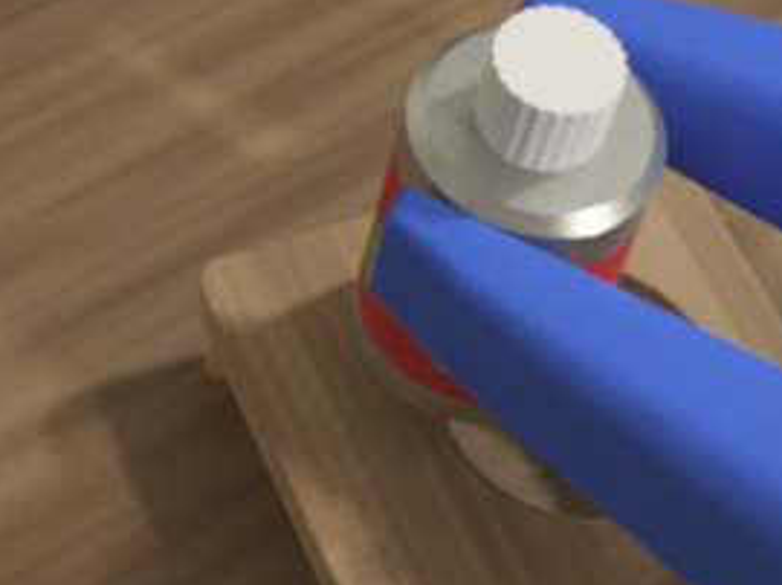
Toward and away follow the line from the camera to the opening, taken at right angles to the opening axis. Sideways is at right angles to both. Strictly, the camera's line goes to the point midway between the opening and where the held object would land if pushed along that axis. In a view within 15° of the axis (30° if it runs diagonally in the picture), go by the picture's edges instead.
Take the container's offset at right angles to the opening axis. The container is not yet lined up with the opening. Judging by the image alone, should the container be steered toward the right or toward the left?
Toward the right

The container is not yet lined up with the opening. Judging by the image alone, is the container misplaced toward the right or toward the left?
Toward the left
